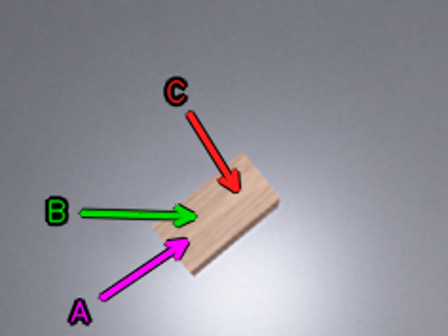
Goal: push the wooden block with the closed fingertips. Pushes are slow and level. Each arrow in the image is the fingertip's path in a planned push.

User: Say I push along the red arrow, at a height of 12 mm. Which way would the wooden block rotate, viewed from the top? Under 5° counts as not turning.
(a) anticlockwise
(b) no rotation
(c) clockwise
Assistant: c
